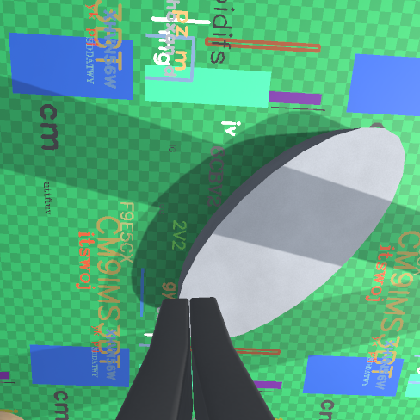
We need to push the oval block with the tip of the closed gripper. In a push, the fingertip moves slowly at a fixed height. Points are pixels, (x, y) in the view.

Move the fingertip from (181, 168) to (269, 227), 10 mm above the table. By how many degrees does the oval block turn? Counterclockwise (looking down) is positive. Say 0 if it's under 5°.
0
